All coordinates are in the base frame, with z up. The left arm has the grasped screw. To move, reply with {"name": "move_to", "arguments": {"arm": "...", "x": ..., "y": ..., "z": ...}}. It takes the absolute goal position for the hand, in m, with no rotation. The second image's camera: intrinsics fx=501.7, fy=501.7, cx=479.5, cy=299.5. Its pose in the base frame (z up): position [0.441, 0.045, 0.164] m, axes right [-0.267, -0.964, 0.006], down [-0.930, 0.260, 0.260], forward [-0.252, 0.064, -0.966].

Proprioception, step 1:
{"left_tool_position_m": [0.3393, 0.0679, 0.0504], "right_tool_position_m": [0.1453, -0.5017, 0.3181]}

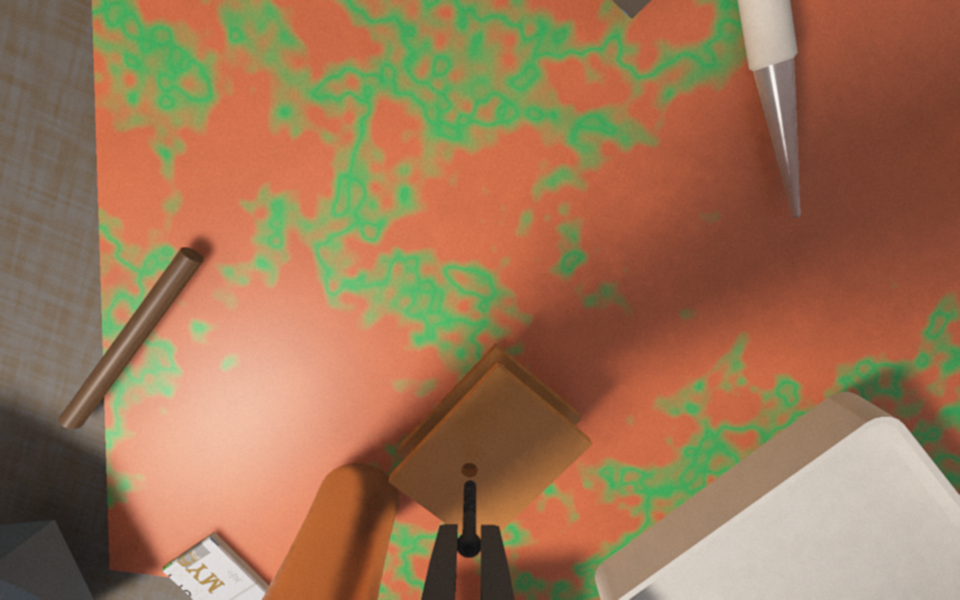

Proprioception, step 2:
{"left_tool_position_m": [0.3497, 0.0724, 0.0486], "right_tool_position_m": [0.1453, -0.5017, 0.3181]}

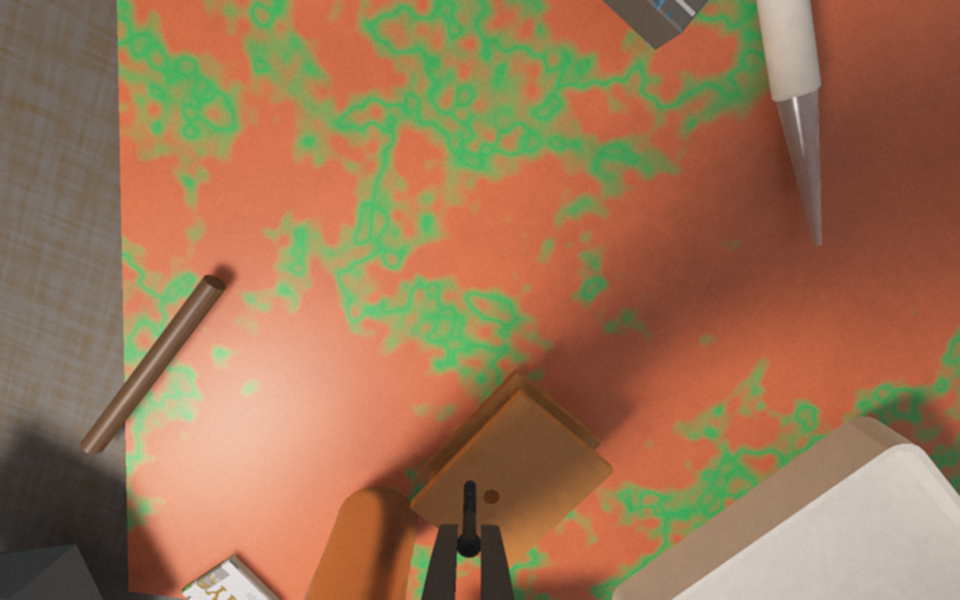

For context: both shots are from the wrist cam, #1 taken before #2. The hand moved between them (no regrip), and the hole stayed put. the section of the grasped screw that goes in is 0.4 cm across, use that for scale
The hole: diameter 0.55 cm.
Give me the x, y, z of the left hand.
[0.3497, 0.0724, 0.0486]
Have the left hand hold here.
{"name": "move_to", "arguments": {"arm": "left", "x": 0.3497, "y": 0.0724, "z": 0.0486}}
